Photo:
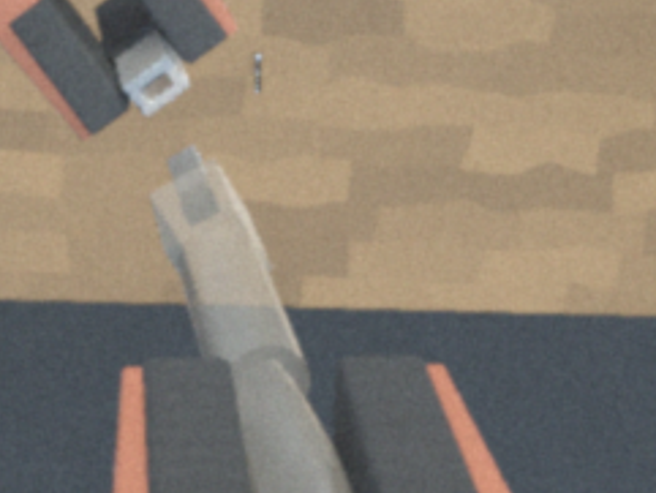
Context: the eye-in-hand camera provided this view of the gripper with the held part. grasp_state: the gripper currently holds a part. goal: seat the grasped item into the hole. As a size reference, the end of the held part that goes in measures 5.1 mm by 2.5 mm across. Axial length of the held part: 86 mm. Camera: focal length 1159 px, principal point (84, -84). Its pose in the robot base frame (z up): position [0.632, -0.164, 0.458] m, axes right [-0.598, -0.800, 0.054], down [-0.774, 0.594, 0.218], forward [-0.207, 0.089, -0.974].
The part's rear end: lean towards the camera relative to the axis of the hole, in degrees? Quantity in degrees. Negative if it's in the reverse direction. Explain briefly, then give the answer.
Tip at (183, 158)
50 mm back along its center line: (248, 348)
If it were straight, that would be at (242, 336)
The difference has a component of 13.3 px further from the camera
At about 7.53 px/mm, that's 13.3 / 7.53 = 1.8 mm
Its rear end leans asin(1.8 / 50) = 2° that way, so its tip points nearer to the camera
Final answer: -2

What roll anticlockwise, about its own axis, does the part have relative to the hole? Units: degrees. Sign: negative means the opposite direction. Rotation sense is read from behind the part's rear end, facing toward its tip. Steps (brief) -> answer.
Across its tip, its midline runs from (169, 165) to (197, 150)
Matched to the hole, that would run from (170, 167) to (196, 148)
So it's rolled about 6° clockwise
Final answer: -6

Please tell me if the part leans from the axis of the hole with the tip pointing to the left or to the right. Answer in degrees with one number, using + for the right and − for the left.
0

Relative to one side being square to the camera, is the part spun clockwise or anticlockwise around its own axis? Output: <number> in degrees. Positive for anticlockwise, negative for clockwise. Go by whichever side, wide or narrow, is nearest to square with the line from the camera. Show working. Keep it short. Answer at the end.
Across its tip, its midline runs from (169, 165) to (197, 150)
Square to the camera, that would run from (168, 163) to (198, 152)
So it's rolled about 12° anticlockwise
Final answer: 12

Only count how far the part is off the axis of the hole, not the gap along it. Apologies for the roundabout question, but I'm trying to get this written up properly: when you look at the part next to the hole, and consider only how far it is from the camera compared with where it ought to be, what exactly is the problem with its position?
It's too far from the camera

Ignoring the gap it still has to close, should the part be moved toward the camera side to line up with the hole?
Yes

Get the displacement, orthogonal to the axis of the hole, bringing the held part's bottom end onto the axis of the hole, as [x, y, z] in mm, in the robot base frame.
[1.6, 0.0, 0.0]

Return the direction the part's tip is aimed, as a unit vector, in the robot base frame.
[0.03, 0.00, -1.00]

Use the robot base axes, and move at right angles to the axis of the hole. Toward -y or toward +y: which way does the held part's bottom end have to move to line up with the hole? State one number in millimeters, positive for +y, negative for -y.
0.0
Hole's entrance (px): (156, 87)
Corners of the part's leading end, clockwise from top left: (165, 159), (193, 144), (200, 156), (173, 171)
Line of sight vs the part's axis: 28°
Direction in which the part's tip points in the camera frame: [-0.07, -0.25, 0.97]
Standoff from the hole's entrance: 27.9 mm
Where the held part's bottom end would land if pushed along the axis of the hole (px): (162, 93)
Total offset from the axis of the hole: 1.6 mm
